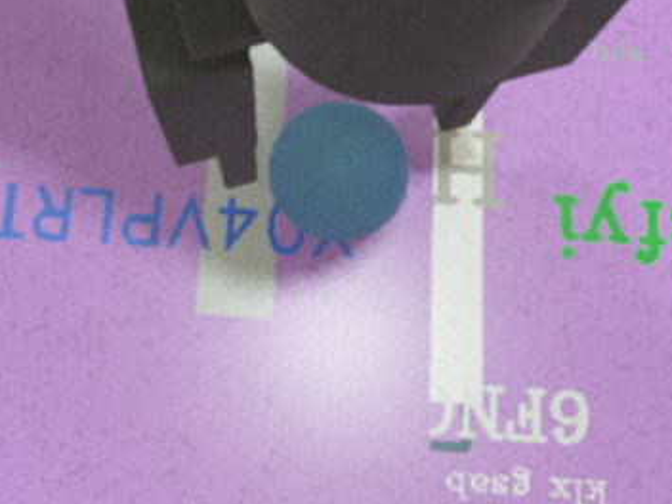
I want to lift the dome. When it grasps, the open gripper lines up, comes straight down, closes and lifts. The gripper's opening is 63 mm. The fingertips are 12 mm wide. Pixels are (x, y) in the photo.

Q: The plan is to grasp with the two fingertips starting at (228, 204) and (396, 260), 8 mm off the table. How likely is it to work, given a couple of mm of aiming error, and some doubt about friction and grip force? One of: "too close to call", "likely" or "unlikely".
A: unlikely
